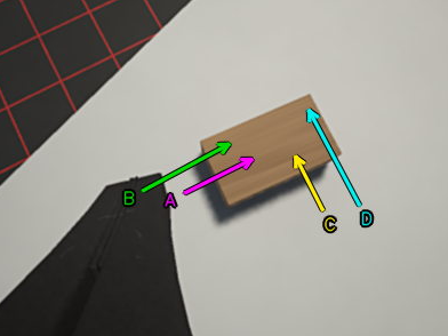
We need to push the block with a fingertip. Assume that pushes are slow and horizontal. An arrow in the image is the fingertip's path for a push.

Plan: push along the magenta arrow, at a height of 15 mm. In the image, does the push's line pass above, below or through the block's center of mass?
Through it

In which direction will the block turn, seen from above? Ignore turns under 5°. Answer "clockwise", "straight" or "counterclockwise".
straight
